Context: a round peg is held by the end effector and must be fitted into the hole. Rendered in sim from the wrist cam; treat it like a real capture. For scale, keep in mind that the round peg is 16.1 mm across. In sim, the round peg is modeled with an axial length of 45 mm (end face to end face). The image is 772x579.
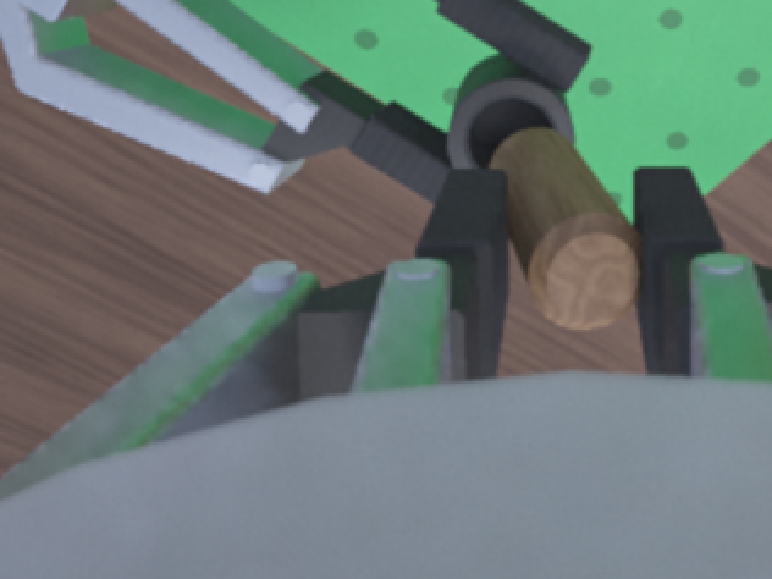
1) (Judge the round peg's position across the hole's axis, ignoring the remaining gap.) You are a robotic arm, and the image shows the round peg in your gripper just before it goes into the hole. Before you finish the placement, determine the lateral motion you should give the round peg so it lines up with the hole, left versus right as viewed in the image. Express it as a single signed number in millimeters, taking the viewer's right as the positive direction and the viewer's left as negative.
-3.8 mm
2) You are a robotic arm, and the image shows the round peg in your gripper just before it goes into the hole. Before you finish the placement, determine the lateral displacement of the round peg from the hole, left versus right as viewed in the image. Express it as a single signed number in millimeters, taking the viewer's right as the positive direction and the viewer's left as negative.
+3.8 mm
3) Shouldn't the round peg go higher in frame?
No
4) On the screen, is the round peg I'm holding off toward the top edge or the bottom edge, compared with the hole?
top
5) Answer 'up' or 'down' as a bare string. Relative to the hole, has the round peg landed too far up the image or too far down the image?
up
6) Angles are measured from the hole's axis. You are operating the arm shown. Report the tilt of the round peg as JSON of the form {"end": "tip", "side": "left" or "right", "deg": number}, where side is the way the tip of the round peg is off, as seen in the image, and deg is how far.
{"end": "tip", "side": "left", "deg": 8.4}
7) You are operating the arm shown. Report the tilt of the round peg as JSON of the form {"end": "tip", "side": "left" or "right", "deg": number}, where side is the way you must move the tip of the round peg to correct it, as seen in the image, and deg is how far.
{"end": "tip", "side": "right", "deg": 8.4}
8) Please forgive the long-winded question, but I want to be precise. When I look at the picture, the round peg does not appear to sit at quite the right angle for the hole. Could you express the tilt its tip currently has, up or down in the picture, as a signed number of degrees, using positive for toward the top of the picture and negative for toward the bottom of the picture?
+1.6°
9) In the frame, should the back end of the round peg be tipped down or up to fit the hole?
up
